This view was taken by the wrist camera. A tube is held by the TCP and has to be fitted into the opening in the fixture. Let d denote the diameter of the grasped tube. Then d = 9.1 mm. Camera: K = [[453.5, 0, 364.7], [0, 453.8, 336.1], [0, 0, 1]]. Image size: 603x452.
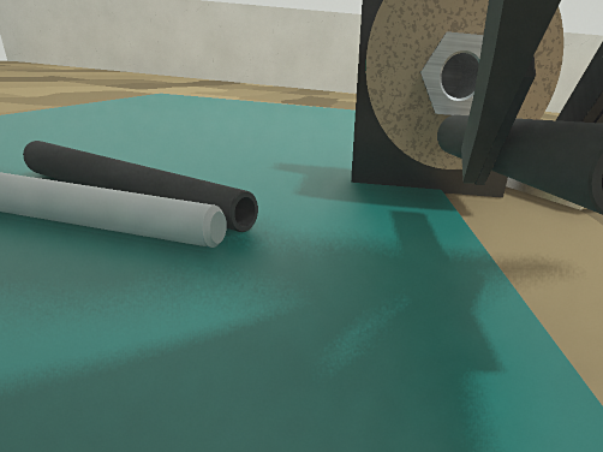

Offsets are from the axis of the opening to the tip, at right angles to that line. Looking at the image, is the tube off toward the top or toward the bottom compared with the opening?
It's off toward the bottom of the image.
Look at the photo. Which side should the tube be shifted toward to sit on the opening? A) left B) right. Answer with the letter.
B
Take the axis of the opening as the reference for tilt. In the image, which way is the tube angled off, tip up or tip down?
Tip down
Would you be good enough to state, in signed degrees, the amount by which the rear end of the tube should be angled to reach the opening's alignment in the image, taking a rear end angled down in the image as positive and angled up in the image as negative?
+4°
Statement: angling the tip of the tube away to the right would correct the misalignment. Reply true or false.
true
